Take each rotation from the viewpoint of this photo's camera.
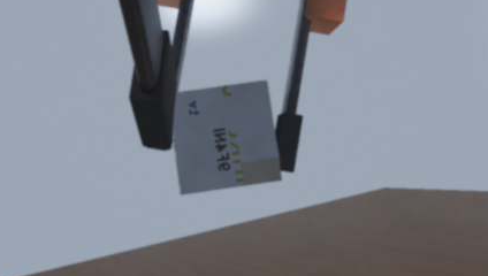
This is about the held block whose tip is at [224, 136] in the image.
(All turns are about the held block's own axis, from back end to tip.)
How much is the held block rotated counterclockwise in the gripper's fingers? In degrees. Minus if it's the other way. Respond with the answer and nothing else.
18
